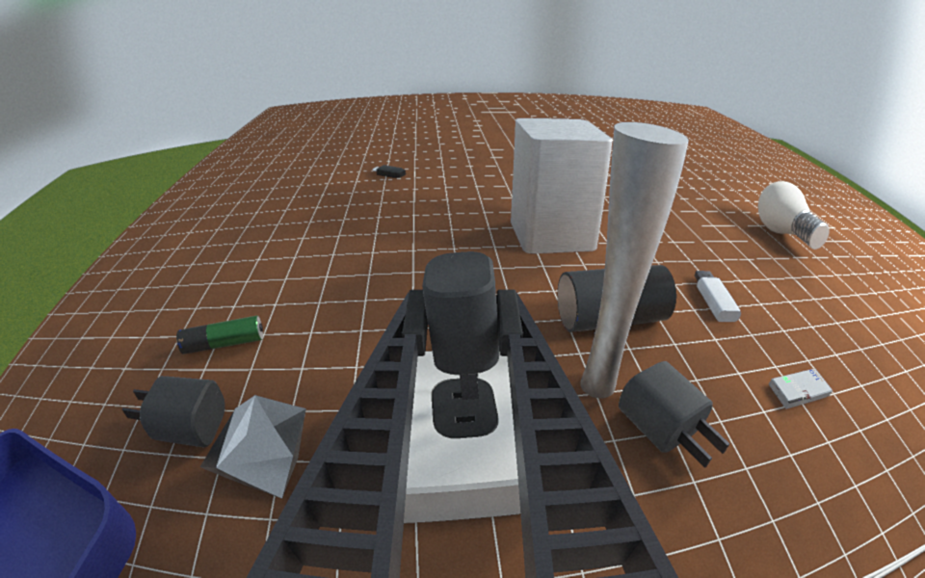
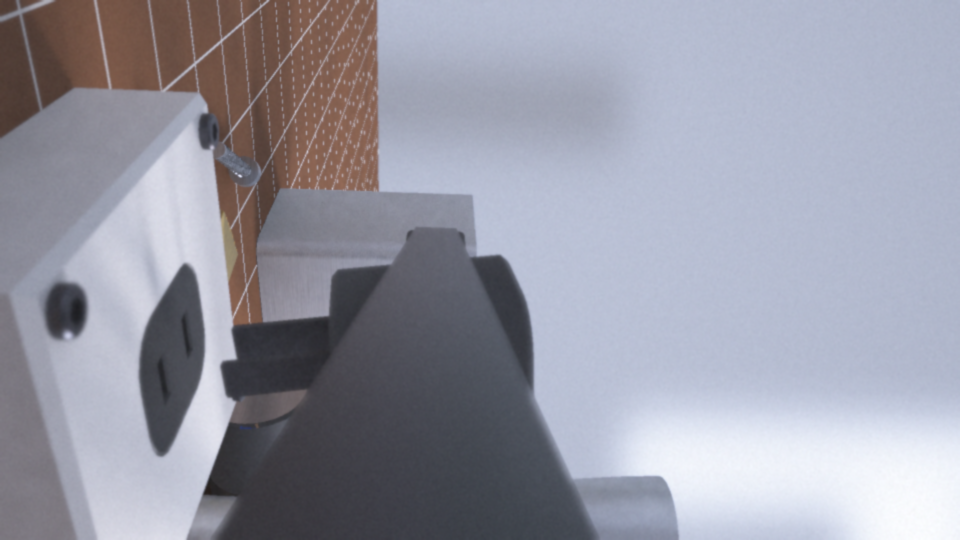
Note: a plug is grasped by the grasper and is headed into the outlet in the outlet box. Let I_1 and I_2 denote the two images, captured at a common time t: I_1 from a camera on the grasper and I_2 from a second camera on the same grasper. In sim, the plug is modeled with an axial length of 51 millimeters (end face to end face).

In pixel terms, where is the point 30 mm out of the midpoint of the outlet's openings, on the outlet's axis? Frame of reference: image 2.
[357, 359]

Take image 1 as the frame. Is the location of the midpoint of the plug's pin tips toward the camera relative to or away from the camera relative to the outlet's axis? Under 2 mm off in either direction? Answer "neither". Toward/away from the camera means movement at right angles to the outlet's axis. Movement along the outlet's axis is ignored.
Away

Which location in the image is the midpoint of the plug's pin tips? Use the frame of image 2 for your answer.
[228, 360]

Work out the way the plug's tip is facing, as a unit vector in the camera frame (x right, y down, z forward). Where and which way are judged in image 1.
[0.09, 0.87, 0.48]

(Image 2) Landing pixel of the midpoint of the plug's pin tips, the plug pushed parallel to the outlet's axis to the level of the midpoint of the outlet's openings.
[183, 359]

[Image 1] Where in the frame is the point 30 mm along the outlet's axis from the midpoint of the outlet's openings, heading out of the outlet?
[464, 350]

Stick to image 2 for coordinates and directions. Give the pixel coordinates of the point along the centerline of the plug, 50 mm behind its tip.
[514, 330]

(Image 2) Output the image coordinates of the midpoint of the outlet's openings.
[176, 355]

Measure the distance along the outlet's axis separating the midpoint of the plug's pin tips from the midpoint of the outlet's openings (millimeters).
7.6 mm

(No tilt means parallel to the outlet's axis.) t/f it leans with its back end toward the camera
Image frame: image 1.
false

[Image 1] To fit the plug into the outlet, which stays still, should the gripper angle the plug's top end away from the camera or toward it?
Angle the top end 5.6 degrees toward the camera.

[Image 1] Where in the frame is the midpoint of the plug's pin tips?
[470, 387]

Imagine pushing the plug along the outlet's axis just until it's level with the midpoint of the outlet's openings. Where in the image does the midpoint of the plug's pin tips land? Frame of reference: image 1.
[470, 400]

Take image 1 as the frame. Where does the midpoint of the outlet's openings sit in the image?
[464, 406]

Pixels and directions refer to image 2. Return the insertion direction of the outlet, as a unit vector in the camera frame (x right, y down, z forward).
[-1.00, -0.03, -0.06]

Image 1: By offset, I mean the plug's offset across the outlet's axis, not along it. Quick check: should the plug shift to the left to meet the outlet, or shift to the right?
It should shift to the left.

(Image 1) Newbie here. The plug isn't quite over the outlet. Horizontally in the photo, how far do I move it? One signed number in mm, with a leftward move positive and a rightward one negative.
+2.4 mm

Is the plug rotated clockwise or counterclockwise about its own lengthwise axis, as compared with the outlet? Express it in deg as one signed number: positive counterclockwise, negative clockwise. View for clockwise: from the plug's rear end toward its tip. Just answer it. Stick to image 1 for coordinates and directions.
-5.7

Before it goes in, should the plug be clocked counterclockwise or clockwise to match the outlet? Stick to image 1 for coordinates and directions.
counterclockwise

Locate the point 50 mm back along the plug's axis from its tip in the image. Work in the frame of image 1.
[458, 271]

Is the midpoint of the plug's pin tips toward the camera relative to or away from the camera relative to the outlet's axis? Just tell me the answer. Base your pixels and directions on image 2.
Away

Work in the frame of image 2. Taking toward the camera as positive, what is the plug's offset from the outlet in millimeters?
-3.9 mm

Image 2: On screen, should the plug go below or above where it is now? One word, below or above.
above

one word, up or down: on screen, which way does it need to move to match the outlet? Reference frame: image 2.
up
